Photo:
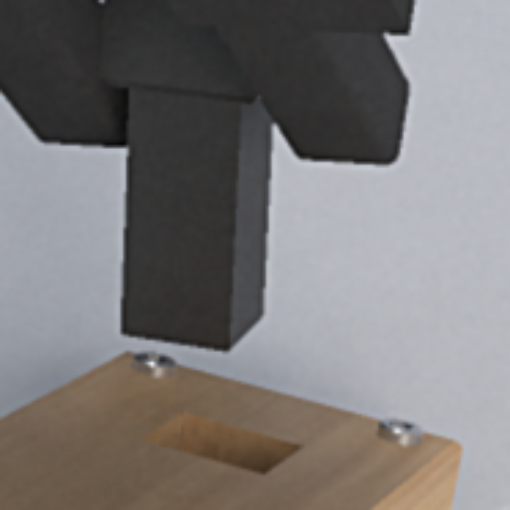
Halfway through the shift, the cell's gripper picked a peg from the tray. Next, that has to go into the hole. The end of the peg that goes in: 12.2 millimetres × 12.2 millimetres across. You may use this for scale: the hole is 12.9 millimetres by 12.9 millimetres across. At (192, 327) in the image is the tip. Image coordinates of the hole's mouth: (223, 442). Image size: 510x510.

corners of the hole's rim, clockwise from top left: (139, 439), (183, 412), (304, 446), (264, 474)
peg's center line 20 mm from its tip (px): (200, 148)
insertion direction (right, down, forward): [-0.15, 0.97, 0.18]
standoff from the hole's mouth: 3.5 mm
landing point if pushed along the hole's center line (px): (186, 358)
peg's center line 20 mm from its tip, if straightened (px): (224, 147)
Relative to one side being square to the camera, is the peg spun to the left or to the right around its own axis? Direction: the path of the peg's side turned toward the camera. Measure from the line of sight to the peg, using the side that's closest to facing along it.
left
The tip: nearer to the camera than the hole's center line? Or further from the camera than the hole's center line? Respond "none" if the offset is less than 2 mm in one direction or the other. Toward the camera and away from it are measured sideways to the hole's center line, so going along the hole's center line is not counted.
further
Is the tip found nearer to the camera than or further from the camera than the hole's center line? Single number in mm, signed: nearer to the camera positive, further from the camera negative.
-29.2
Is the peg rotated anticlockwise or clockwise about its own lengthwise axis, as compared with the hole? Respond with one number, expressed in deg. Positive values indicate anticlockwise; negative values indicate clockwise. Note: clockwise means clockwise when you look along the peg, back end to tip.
2
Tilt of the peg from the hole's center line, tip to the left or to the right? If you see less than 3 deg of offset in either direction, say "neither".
right
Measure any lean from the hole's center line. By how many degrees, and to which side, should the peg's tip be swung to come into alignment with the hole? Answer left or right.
7 degrees, left
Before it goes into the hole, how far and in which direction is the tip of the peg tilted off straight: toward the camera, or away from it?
5° away from the camera
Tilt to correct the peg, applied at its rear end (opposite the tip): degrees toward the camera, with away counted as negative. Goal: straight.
-5°
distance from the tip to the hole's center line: 29.7 mm
